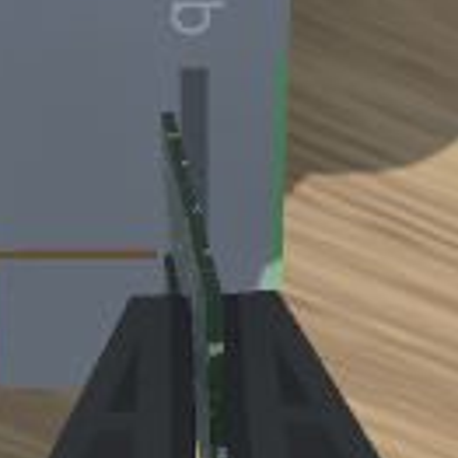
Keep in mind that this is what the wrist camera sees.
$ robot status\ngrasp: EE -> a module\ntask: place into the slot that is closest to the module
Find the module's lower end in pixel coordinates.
[171, 213]
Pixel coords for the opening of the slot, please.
[194, 173]
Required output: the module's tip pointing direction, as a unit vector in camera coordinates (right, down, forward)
[-0.11, -0.51, 0.85]
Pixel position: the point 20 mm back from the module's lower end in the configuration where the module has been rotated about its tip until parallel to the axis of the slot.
[170, 285]
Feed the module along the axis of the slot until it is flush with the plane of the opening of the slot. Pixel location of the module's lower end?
[171, 172]
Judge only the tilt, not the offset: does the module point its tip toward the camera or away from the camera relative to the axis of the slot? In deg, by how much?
1° toward
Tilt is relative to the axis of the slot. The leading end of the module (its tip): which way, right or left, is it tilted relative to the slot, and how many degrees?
Left, 6°
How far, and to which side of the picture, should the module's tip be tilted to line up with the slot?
6° to the right
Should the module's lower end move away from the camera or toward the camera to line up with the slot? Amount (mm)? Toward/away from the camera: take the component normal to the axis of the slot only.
0.2 mm away
